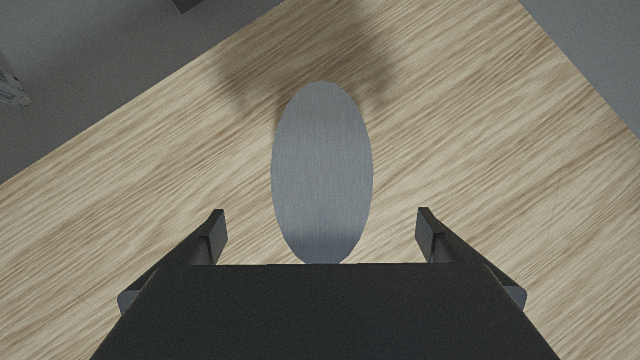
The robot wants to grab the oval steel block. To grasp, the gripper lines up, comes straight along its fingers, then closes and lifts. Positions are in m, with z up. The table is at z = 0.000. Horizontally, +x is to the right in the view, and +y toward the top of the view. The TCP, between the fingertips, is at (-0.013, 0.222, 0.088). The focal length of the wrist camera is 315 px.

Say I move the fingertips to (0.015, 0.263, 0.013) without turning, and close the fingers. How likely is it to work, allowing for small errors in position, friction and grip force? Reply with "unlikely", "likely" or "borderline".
unlikely

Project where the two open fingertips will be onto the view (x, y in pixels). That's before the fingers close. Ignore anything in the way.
(290, 172) and (420, 170)

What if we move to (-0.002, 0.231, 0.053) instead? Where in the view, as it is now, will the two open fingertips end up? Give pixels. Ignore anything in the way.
(258, 210) and (416, 209)

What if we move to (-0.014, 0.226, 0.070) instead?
(232, 217) and (403, 215)

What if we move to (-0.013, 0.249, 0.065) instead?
(238, 180) and (403, 178)

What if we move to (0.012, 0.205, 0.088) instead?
(269, 255) and (461, 253)
